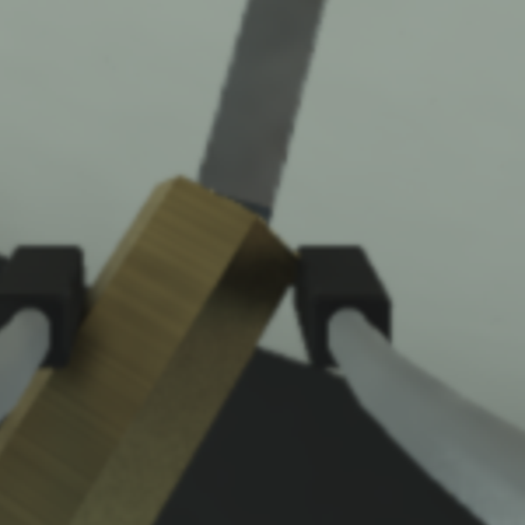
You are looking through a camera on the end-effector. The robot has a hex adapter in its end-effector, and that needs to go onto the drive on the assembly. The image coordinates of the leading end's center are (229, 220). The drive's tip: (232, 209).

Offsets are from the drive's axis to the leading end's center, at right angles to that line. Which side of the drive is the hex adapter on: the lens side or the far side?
the lens side

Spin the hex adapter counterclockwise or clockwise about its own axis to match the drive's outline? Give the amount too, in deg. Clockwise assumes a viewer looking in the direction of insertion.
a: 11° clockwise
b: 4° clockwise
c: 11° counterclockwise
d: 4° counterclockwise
a

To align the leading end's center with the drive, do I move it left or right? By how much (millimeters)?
0 mm

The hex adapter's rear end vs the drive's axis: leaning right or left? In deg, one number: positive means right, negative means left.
-16

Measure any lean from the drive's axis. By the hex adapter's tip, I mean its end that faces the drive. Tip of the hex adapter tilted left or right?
Right
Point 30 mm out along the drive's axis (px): (163, 466)
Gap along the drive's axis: 3 mm
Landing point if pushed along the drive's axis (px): (235, 197)
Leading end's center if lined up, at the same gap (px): (226, 231)
